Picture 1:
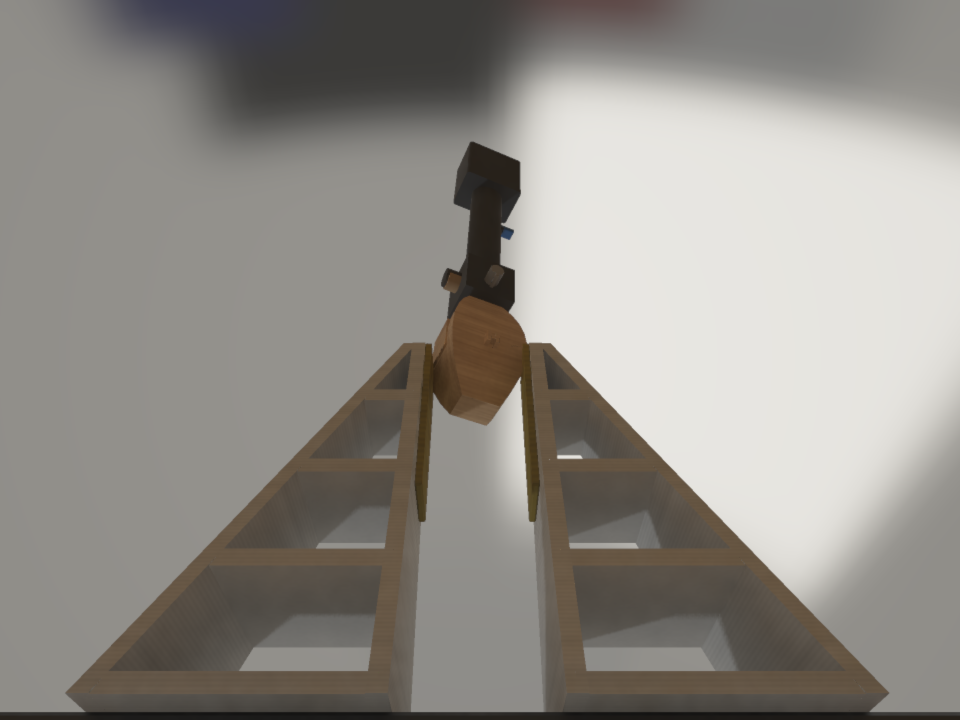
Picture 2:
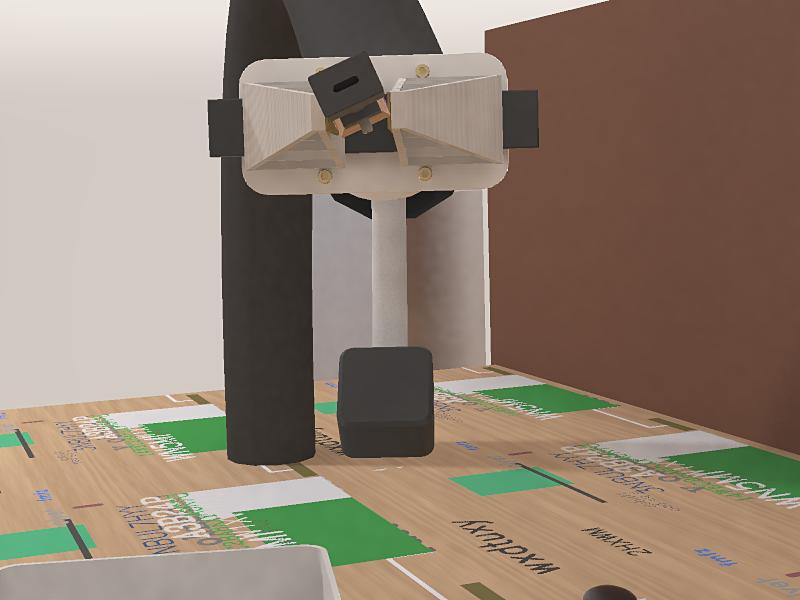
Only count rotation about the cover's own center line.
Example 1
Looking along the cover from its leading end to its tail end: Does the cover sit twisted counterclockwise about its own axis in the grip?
yes
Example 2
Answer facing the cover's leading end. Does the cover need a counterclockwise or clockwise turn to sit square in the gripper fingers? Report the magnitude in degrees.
clockwise, 23°
